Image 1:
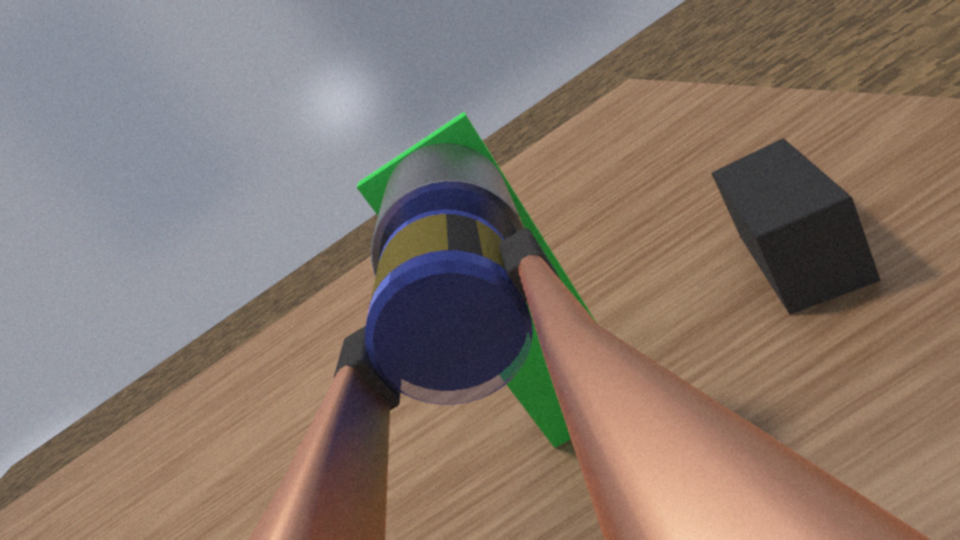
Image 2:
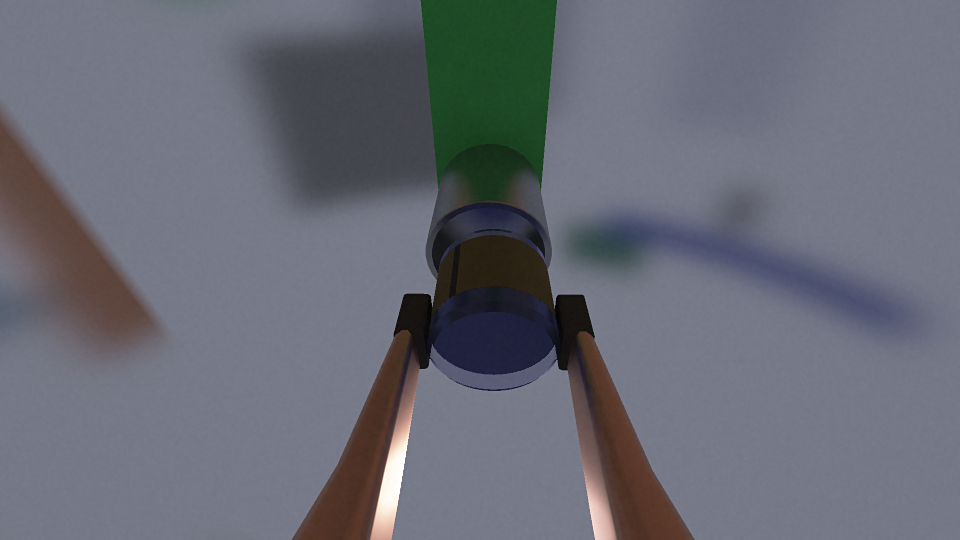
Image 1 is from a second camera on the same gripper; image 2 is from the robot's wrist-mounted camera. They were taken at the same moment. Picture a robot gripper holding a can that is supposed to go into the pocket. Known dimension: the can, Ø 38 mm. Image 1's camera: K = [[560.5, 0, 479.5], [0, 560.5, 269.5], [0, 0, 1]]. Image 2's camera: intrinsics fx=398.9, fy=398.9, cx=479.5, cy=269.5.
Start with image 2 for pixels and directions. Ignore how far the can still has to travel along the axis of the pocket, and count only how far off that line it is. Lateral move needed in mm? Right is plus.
-1.7 mm
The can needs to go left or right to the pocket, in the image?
Left
